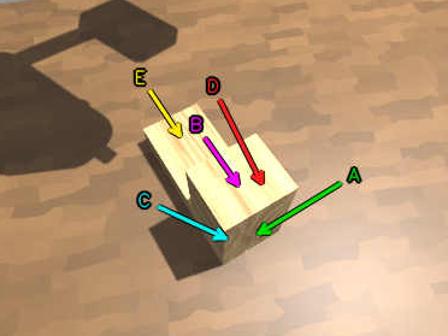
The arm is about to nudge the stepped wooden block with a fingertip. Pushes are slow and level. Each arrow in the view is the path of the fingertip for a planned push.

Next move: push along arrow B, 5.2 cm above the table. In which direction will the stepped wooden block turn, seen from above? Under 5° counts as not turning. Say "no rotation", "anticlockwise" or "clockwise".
no rotation
